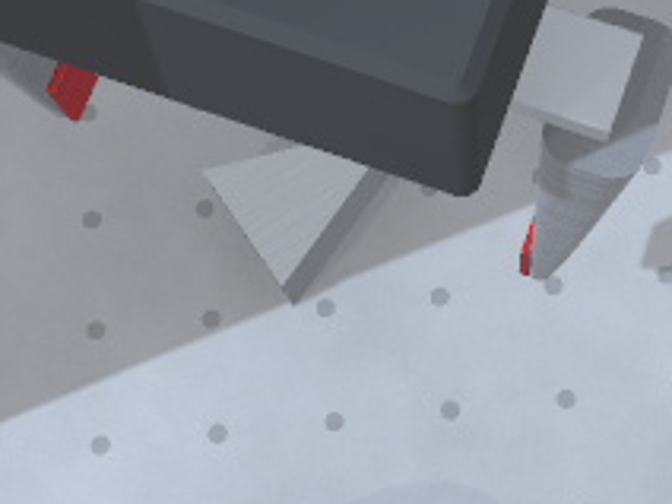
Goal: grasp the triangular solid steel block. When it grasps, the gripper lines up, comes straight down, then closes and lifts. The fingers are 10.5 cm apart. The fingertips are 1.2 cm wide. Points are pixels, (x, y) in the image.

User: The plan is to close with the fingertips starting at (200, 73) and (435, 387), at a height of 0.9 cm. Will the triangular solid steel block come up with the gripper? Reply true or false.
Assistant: true
